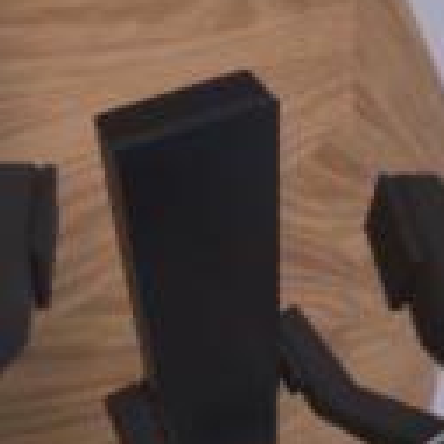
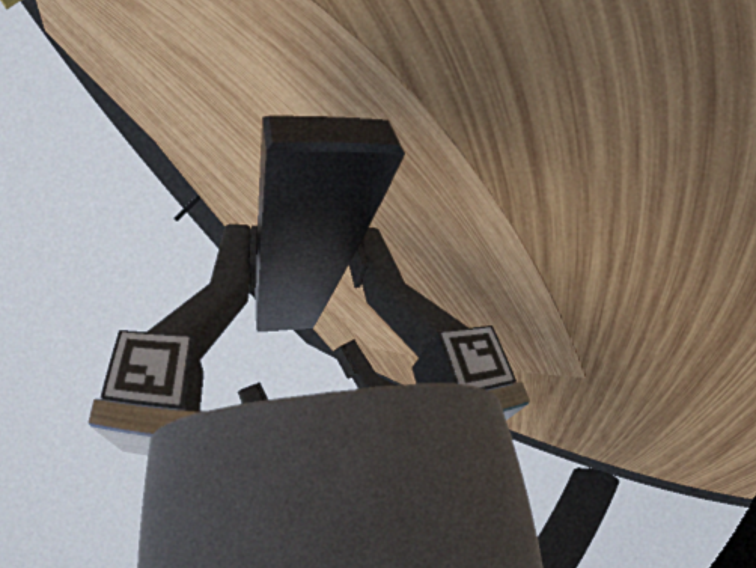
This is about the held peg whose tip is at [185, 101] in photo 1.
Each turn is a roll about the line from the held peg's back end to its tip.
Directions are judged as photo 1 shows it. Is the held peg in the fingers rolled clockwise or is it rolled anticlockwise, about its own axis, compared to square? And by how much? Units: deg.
5 deg clockwise
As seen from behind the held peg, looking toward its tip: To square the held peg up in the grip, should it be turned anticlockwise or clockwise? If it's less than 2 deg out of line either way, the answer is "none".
Clockwise
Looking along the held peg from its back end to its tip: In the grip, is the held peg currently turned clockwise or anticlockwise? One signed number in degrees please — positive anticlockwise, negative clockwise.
5
